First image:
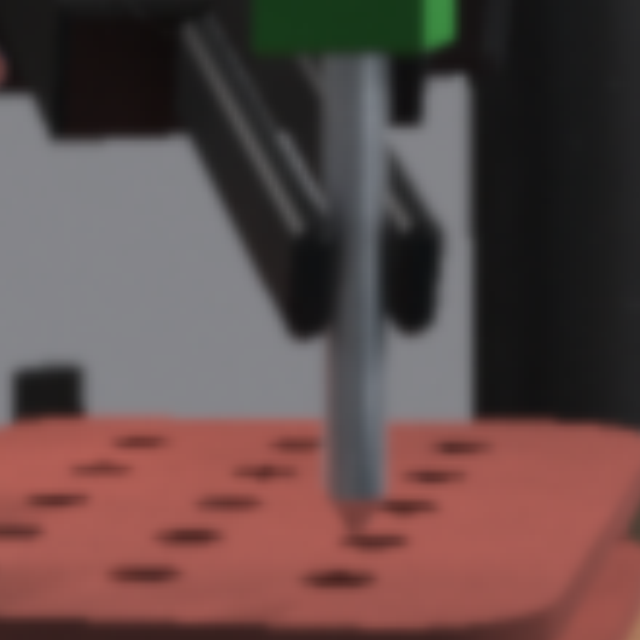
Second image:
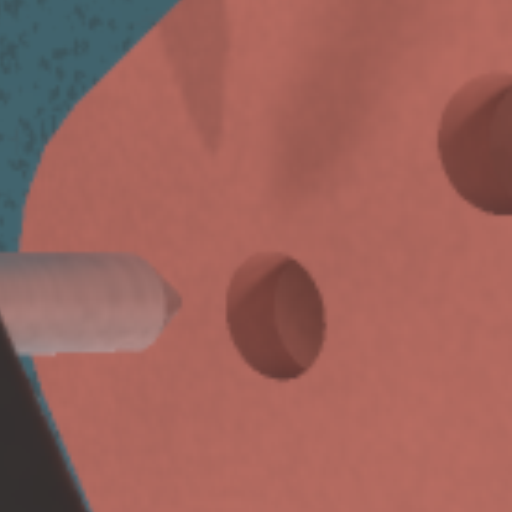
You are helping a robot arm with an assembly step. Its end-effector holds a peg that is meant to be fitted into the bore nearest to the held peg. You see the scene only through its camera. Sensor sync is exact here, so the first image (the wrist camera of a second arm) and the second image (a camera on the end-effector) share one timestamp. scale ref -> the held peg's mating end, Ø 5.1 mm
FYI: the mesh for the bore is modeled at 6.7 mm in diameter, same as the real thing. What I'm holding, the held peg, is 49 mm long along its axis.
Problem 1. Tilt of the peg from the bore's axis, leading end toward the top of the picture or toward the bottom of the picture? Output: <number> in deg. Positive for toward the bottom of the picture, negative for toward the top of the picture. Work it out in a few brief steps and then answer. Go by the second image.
Leading end at (173, 300)
10 mm back along its center line: (26, 303)
If it were straight, that would be at (26, 303)
The difference has a component of 0.0 px toward the top of the picture
At about 19.94 px/mm, that's 0.0 / 19.94 = 0.0 mm
Its rear end leans asin(0.0 / 10) = 0° that way
Answer: 0
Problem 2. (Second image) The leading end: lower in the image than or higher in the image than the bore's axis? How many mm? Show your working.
Leading end at (173, 300), bore at (274, 315)
Gap along the axis ≈ 4.5 mm
Pushed straight in, it lands at (235, 299)
Its miss has a component of 16.1 px toward the top of the picture
Scale that way ≈ 19.03 px/mm
Offset = 16.1 / 19.03 = 0.8 mm
Answer: 0.8 mm higher
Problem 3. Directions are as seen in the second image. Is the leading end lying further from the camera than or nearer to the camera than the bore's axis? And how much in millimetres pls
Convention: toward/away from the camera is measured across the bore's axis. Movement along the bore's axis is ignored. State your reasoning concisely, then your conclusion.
The second image: leading end at (173, 300), bore at (274, 315)
The first image: leading end at (355, 531), bore at (338, 579)
Let g be the gap along the axis, d the offset away from the second image's camera, and s the offset downward in the second image
s ≈ -0.8 mm
In the second image it looks 4.9 mm out along the axis: 0.68 g + 0.73 d = 4.9
In the first image it looks 3.9 mm out along the axis: 0.98 g - 0.13 d + 0.16 s = 3.9
Solving: g = 4.5 mm, d = 2.6 mm
Answer: 2.6 mm further
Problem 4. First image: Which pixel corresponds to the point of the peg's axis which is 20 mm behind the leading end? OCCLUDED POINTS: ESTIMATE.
(355, 287)
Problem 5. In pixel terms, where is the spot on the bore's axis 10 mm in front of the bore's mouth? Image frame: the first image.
(337, 460)
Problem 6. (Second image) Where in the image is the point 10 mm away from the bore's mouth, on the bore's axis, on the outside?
(130, 318)
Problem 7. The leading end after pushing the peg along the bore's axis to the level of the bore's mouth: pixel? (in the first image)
(356, 584)
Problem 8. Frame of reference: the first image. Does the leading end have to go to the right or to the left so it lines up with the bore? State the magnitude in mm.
1.5 mm left
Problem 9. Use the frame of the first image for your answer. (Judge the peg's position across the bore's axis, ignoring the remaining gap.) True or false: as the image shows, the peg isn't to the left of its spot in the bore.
True
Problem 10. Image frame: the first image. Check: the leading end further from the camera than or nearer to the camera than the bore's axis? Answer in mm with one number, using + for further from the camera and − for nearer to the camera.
-2.2
